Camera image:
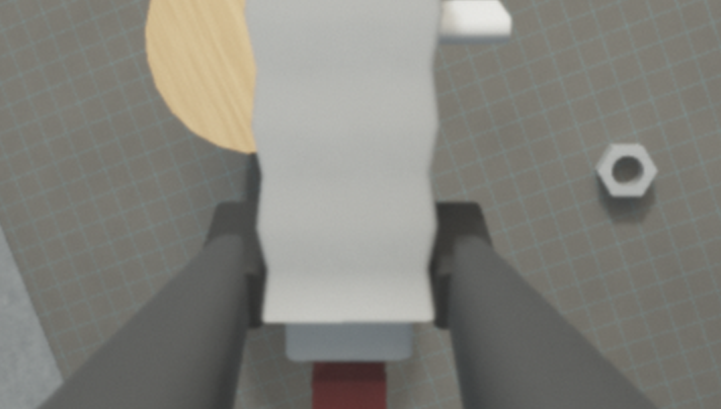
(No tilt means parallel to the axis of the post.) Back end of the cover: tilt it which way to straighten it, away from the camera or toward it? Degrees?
Away from the camera, 9.5°
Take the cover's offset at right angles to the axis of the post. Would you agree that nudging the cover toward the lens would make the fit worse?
Yes
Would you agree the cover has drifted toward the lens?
Yes
